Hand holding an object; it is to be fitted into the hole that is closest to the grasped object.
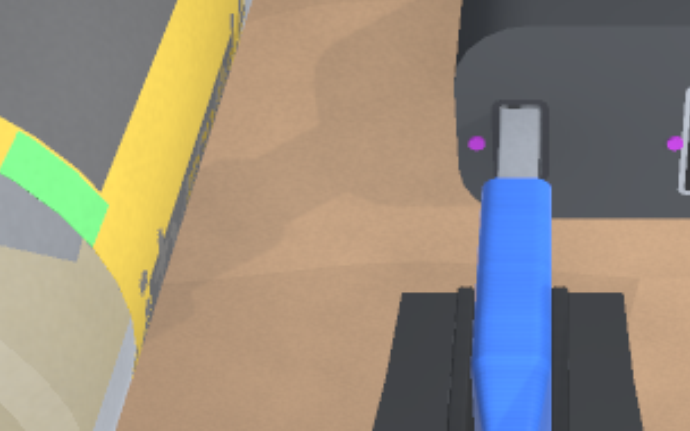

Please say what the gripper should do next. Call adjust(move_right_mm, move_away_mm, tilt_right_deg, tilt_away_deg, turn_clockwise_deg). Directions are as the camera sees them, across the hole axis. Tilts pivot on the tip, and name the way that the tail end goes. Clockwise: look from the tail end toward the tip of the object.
adjust(0.0, 0.1, 0, 0, 0)

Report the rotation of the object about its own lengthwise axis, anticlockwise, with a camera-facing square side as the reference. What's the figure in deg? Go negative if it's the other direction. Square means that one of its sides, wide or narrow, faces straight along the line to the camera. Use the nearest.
1.9
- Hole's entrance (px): [520, 141]
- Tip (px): [520, 142]
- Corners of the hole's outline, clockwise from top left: [498, 105], [541, 105], [541, 177], [501, 177]
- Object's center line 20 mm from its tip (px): [515, 293]
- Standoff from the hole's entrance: 0.2 mm
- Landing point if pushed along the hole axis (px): [520, 141]
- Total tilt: 0.1 degrees
